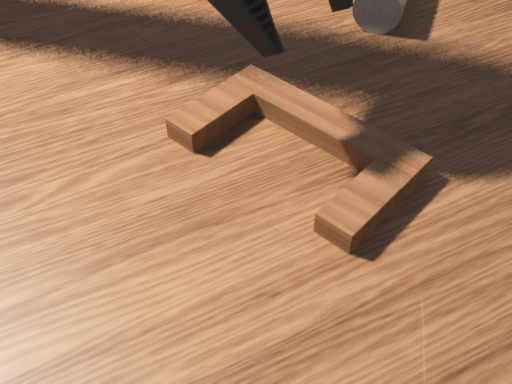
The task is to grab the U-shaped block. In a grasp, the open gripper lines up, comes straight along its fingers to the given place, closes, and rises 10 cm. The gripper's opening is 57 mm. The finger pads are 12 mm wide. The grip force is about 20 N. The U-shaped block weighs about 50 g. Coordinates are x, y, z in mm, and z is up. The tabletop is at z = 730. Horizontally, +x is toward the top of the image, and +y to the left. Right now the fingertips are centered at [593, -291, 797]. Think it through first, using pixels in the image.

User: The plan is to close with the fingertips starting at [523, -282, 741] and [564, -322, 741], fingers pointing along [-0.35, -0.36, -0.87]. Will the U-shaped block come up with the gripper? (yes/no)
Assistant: Open fingertips: [296, 191] and [359, 141]
Their height above the table: 11 mm
Way in: a finger hits the U-shaped block at [351, 126].
Answer: no
